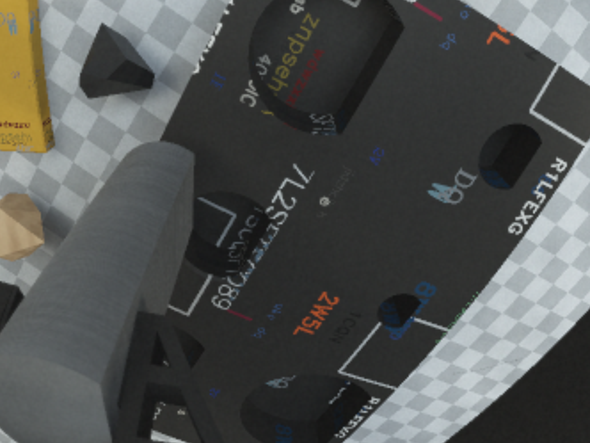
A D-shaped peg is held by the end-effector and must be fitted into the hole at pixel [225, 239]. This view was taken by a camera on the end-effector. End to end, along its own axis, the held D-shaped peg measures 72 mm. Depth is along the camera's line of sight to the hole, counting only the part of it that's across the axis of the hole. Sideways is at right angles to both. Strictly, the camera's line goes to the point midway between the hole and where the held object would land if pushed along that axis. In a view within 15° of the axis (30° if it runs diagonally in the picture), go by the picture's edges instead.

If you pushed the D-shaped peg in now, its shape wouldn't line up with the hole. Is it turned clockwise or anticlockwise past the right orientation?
It's turned anticlockwise past it.

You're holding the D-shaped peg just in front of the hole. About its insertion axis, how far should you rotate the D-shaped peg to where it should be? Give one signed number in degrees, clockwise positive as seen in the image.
+23°

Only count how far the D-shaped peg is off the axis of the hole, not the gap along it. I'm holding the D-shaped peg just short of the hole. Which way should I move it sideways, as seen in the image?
Right.

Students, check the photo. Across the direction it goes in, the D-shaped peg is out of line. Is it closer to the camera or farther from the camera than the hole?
Closer

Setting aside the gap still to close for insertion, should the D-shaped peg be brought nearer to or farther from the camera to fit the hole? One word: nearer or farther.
farther
